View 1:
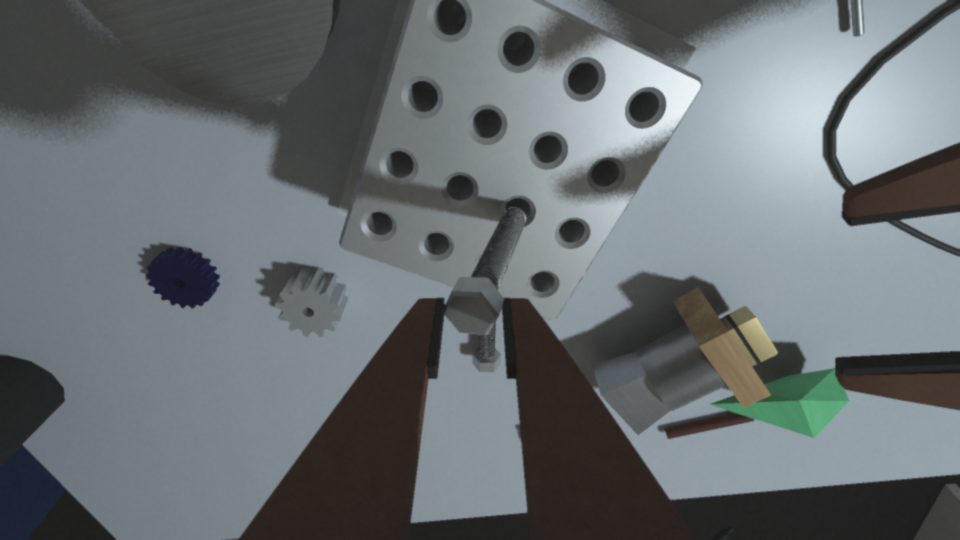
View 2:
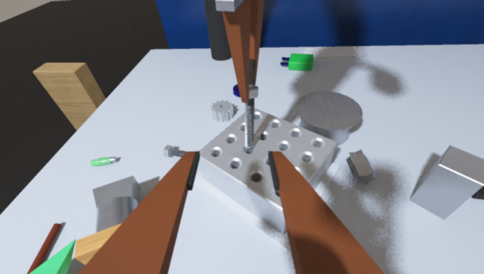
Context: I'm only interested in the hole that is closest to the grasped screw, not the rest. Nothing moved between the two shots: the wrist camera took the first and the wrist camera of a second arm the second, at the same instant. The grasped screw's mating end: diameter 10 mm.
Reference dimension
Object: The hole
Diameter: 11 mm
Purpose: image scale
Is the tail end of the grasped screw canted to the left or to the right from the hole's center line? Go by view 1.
left
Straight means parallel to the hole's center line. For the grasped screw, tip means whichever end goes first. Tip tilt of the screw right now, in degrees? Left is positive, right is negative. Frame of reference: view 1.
-15°
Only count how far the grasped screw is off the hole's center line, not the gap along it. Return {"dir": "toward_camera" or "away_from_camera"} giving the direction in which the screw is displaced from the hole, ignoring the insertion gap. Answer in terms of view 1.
{"dir": "away_from_camera"}
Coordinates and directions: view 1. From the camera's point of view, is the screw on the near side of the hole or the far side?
The far side.
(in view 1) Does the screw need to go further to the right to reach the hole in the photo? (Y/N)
Y
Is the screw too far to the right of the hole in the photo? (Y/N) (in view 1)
N
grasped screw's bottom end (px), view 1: [514, 217]
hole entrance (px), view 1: [517, 212]
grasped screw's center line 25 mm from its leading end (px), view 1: [500, 247]
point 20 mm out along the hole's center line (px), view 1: [521, 235]
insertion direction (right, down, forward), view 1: [0.00, -0.53, 0.85]
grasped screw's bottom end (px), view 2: [248, 145]
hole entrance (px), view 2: [249, 148]
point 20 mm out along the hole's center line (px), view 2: [248, 135]
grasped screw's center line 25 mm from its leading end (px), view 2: [249, 125]
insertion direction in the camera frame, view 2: [0.08, 0.71, 0.70]
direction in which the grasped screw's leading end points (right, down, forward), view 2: [0.01, 0.87, 0.50]
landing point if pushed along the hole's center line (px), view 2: [249, 147]
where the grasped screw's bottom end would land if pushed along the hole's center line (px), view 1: [514, 214]
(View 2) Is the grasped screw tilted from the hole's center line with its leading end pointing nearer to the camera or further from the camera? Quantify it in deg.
nearer, 15°
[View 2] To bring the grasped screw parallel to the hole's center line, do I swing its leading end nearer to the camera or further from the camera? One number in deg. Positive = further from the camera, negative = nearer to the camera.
+15
